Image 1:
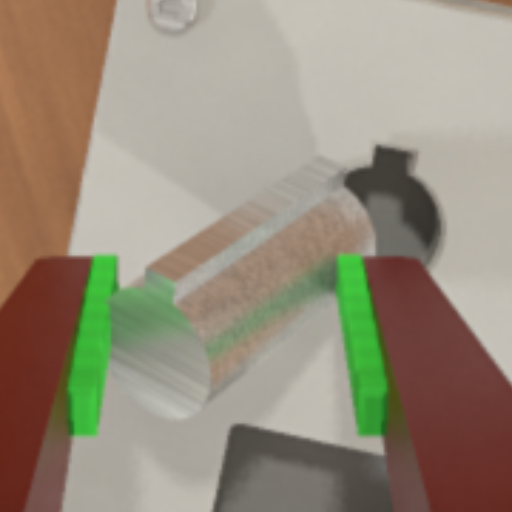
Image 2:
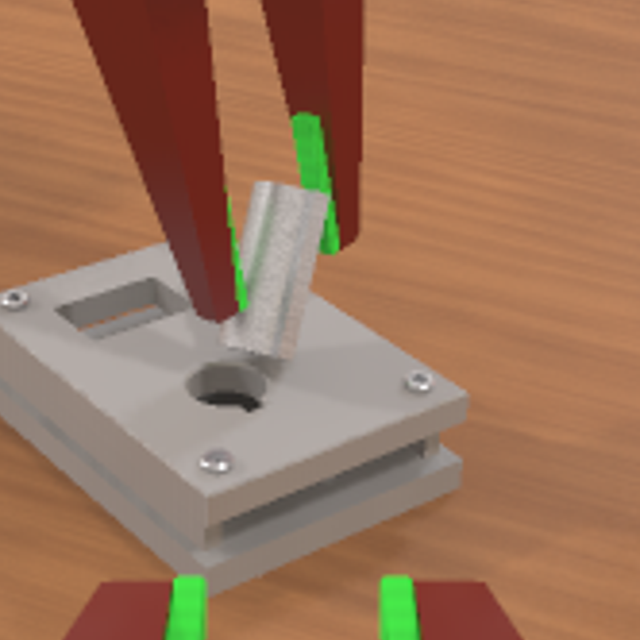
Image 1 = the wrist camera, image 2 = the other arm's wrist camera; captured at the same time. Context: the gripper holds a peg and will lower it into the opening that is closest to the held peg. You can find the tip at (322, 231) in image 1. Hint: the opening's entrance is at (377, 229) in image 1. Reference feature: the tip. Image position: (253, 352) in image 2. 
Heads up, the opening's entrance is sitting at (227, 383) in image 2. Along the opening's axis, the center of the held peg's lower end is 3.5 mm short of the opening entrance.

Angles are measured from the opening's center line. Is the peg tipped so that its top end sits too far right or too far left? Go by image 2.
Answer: right

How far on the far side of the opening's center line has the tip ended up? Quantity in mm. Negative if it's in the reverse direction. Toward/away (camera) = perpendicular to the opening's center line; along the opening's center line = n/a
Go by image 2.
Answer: +4

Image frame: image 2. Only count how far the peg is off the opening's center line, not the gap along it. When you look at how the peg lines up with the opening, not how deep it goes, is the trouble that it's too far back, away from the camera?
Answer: Yes

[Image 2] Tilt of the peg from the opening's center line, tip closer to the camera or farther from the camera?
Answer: Closer
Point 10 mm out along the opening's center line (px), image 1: (380, 255)
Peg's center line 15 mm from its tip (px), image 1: (231, 297)
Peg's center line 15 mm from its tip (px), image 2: (274, 259)
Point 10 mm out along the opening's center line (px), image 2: (228, 327)
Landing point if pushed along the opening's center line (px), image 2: (252, 371)
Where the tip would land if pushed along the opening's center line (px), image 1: (322, 223)
